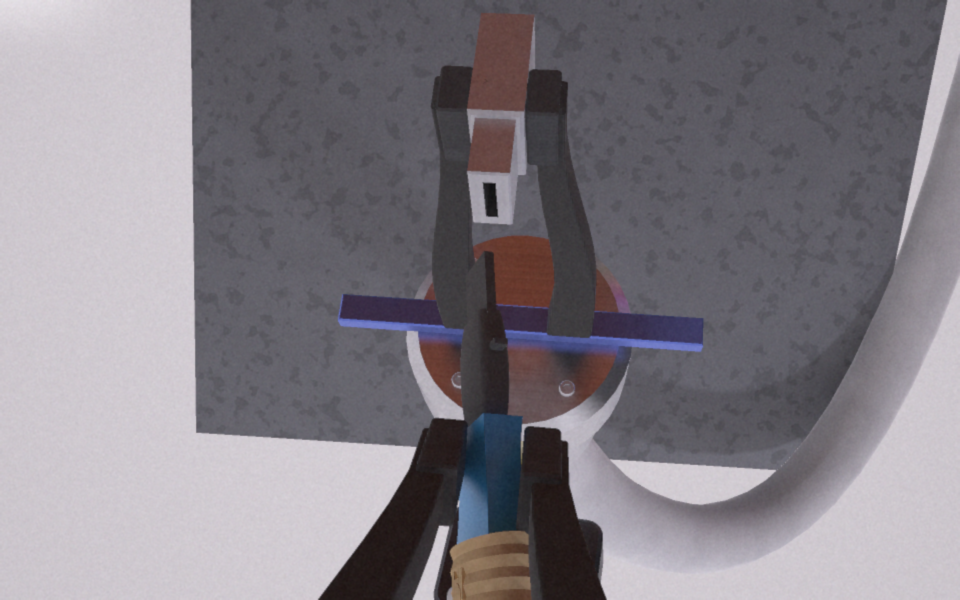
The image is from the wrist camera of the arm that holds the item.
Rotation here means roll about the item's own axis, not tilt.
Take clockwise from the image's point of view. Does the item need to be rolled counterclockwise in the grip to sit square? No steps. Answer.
Yes
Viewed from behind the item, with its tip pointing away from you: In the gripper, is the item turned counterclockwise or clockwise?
Clockwise
